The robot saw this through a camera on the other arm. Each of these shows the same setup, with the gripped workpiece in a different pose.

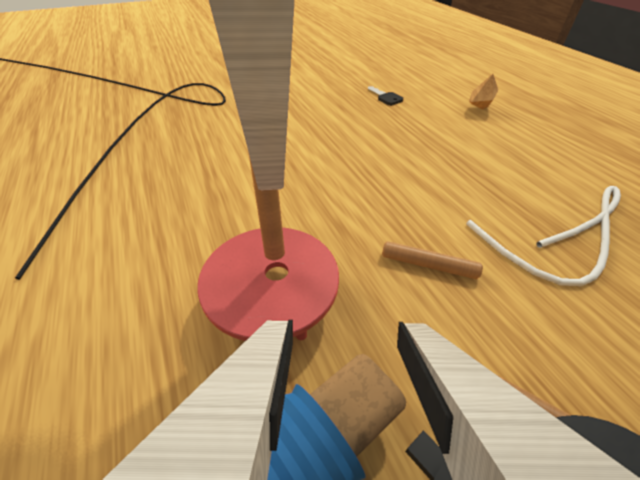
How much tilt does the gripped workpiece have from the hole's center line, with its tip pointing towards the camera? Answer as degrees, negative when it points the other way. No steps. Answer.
4
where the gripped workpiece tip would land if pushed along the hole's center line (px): x=276, y=267
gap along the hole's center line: 8.1 mm

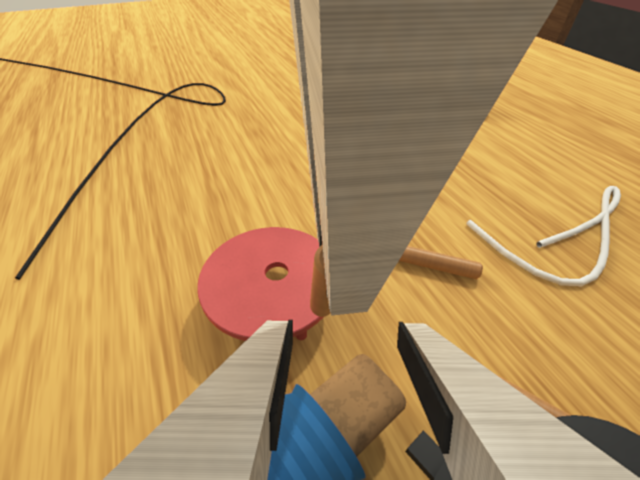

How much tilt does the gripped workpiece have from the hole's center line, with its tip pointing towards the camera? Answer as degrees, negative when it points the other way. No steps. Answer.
-22
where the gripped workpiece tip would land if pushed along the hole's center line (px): x=321, y=324
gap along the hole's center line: 13.6 mm

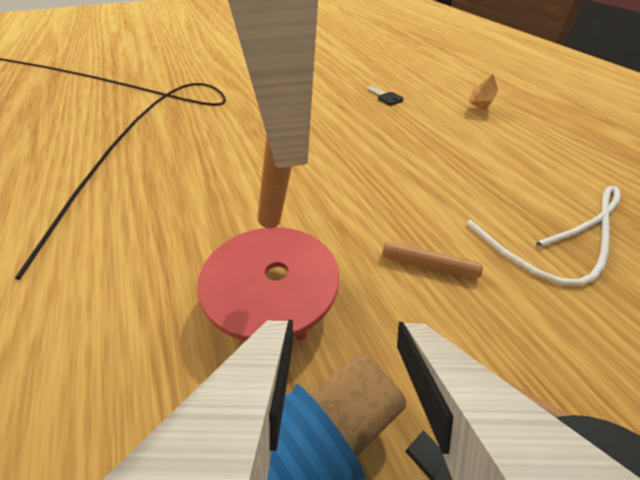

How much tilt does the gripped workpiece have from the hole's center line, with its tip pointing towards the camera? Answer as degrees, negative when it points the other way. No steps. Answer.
-15
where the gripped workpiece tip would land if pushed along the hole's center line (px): x=275, y=271
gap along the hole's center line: 30.6 mm

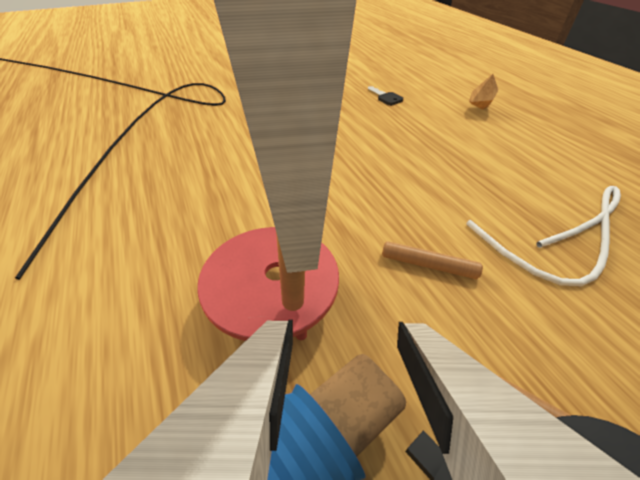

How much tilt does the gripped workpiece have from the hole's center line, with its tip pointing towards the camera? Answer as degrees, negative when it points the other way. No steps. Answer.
-9
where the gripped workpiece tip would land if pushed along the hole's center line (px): x=293, y=307
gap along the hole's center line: 4.1 mm

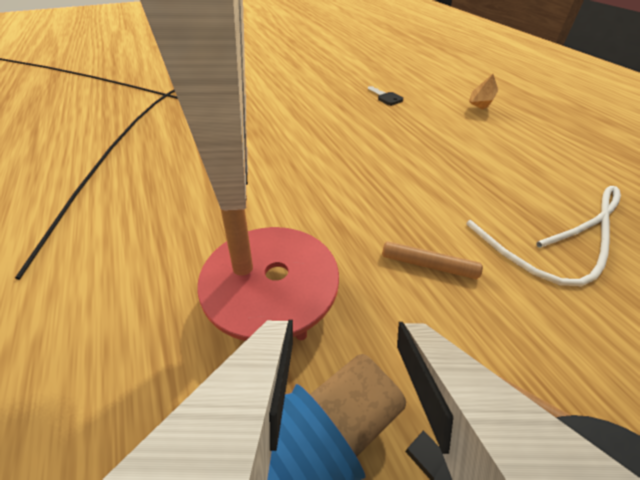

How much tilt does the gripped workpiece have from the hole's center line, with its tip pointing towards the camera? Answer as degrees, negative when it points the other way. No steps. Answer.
3
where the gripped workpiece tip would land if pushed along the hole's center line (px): x=243, y=272
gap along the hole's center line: 1.8 mm

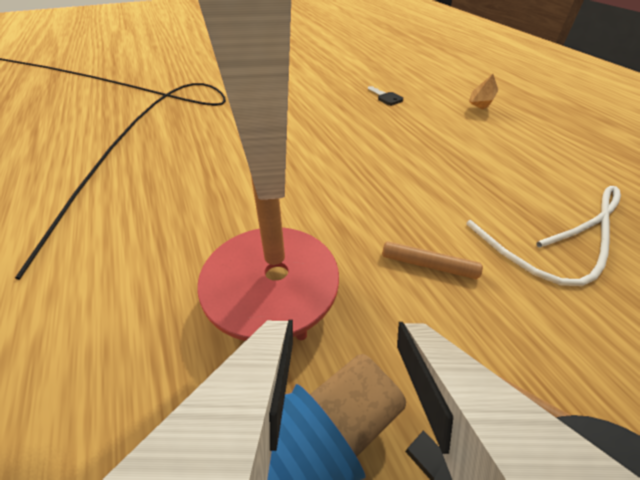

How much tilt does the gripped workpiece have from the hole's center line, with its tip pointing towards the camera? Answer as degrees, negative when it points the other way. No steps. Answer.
0
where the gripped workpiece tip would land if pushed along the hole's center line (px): x=276, y=271
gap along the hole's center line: 8.4 mm

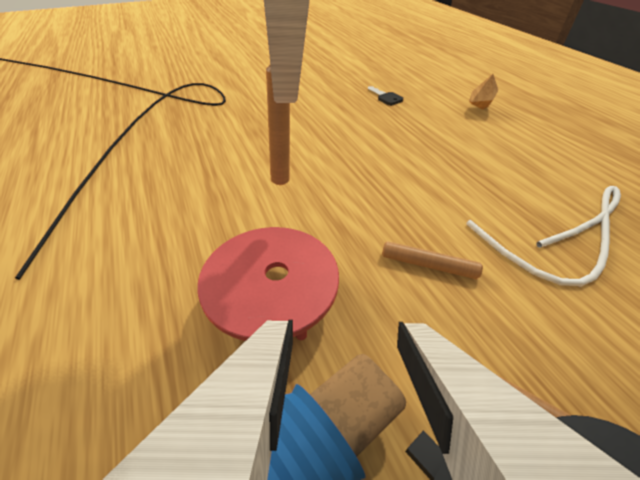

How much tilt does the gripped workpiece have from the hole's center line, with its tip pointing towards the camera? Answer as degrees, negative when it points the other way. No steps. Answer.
2
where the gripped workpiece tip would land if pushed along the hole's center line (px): x=283, y=220
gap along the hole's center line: 24.4 mm

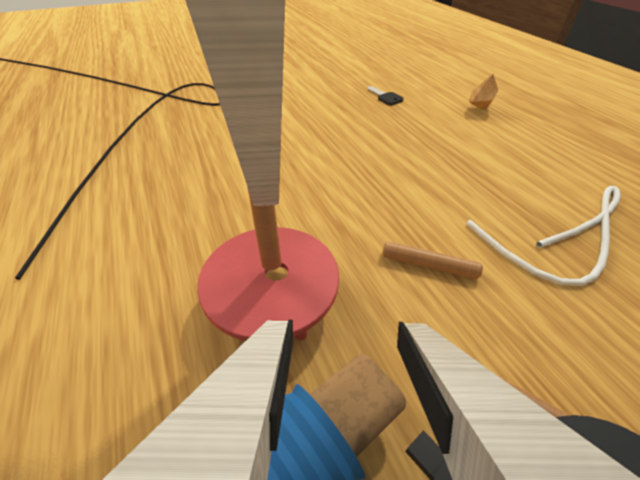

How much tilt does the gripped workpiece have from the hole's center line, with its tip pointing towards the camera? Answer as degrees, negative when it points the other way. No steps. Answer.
2
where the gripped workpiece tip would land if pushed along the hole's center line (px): x=272, y=271
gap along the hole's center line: 4.8 mm
